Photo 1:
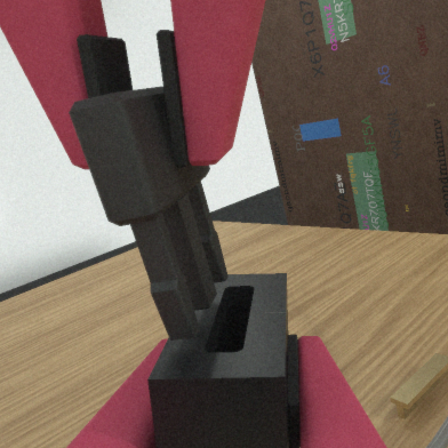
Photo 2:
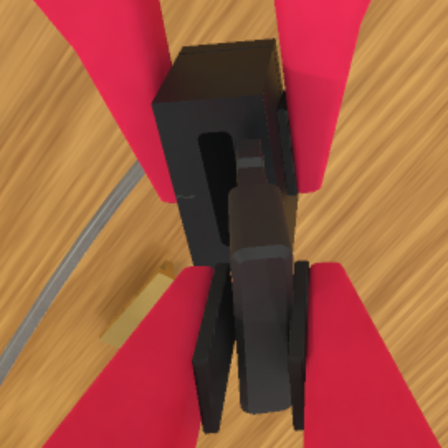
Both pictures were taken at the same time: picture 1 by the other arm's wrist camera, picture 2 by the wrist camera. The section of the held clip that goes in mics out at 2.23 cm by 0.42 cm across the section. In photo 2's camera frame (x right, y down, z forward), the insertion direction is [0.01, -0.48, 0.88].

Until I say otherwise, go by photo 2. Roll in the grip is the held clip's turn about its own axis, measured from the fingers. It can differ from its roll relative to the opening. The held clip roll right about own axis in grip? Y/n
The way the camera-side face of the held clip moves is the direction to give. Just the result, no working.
yes

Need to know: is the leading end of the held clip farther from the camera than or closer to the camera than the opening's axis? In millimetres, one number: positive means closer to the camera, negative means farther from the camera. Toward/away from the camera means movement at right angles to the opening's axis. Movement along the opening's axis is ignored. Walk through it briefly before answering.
Photo 2: tip at (250, 192), opening at (226, 191)
Photo 1: tip at (202, 304), opening at (232, 314)
Let g be the gap along the axis, d the offset away from photo 2's camera, and s the offset to the right in photo 2
s ≈ 4.0 mm
In photo 2 it looks -0.9 mm out along the axis: 0.59 g + 0.8 d - 0.02 s = -0.9
In photo 1 it looks 2.0 mm out along the axis: 0.89 g + 0.39 d + 0.22 s = 2.0
Solving: g = 2.5 mm, d = -2.9 mm
Answer: 2.9

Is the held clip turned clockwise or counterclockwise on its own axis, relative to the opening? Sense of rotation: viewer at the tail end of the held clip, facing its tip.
clockwise

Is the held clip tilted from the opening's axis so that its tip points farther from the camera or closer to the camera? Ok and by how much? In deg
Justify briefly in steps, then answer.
Tip at (250, 192)
30 mm back along its center line: (263, 315)
If it were straight, that would be at (221, 329)
The difference has a component of 18.4 px closer to the camera
At about 5.71 px/mm, that's 18.4 / 5.71 = 3.2 mm
Its tail end leans asin(3.2 / 30) = 6° that way, so its tip points farther from the camera
Answer: farther, 6 degrees

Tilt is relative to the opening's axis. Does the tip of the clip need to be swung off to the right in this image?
Yes.

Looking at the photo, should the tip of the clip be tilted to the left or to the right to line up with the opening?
To the right.
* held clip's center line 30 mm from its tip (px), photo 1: (145, 122)
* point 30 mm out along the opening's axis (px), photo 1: (221, 133)
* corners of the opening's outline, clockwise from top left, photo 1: (225, 286), (254, 285), (242, 352), (202, 353)
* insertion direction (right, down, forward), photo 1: [0.02, 0.96, 0.28]
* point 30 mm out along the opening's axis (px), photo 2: (190, 323)
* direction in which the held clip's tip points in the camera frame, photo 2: [-0.17, -0.42, 0.89]
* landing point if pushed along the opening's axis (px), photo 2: (251, 183)
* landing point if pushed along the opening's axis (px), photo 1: (203, 318)

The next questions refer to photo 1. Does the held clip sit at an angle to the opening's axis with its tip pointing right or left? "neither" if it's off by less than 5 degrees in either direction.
right

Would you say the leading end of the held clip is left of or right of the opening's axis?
left

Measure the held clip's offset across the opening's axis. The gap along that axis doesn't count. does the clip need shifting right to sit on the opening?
yes
